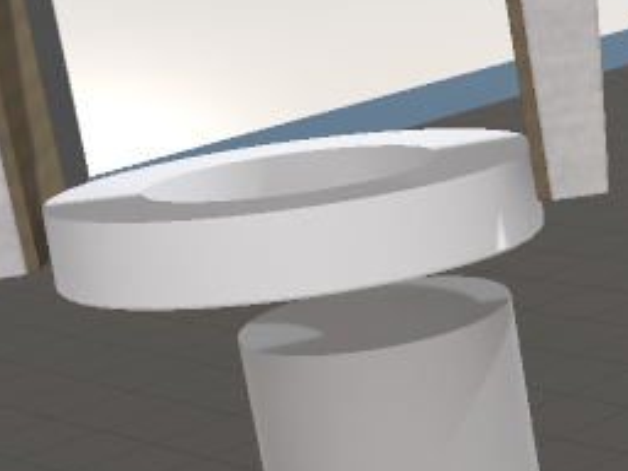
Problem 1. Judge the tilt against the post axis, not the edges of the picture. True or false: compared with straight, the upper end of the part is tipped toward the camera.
False

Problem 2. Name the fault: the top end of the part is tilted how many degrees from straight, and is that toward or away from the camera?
2.8 degrees away from the camera

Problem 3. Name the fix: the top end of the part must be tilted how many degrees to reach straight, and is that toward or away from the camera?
2.8 degrees toward the camera

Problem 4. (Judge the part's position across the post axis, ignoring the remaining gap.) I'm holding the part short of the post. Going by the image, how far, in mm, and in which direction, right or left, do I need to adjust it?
5 mm, right

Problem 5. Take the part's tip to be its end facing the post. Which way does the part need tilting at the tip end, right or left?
Right

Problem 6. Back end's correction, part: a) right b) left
b

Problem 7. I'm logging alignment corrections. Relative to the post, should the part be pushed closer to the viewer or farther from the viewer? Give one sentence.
It should be pushed farther from the viewer.

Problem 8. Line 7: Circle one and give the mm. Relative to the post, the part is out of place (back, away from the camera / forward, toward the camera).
Forward, toward the camera, 5 mm
